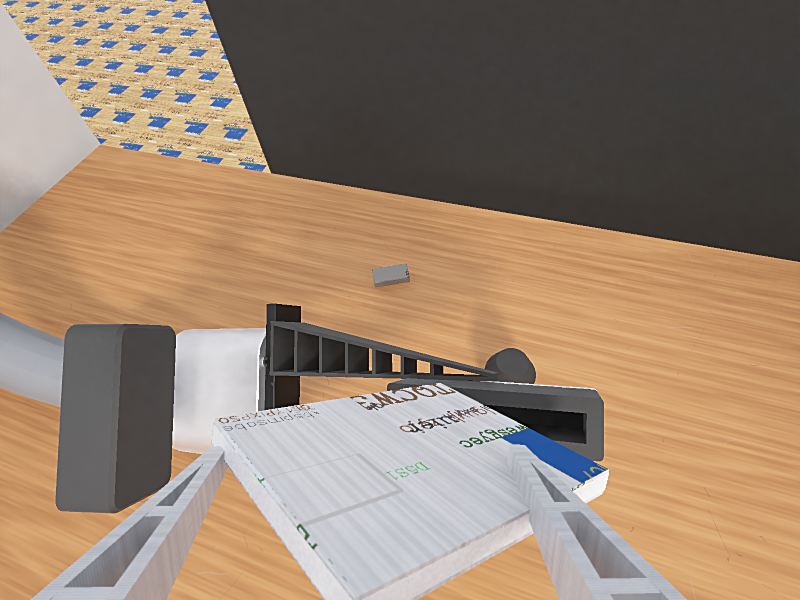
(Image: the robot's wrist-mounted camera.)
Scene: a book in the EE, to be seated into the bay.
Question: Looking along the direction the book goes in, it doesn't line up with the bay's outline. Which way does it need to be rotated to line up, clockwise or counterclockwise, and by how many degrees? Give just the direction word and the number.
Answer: counterclockwise 13.7

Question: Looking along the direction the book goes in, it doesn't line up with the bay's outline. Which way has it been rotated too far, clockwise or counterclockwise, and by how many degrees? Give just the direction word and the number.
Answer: clockwise 13.7

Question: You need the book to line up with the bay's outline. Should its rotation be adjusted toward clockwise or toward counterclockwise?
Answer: It should be adjusted toward counterclockwise.

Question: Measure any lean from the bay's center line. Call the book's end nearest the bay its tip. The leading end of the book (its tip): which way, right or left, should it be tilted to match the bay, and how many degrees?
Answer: Left, 29.8°

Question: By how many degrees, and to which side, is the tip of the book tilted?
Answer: 29.8° to the right

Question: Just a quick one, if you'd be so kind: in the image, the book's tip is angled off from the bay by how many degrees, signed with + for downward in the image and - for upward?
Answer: -2.4°

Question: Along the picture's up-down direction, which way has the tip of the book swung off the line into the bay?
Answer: Upward

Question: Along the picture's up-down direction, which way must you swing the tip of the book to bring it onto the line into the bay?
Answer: Downward

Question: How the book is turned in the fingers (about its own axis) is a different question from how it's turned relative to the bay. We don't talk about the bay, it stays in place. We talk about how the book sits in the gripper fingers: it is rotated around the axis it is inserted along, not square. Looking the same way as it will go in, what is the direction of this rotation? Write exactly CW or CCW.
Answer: CW

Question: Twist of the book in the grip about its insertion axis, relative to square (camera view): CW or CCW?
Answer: CW

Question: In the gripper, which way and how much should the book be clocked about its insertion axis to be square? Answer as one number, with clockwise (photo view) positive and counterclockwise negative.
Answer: -13.0°

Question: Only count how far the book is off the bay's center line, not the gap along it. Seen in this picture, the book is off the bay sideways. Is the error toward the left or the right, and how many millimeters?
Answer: Toward the right, 9.9 mm

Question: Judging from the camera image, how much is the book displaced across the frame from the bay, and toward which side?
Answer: 9.9 mm toward the right

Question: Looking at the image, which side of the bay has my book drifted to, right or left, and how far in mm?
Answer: Right, 9.9 mm
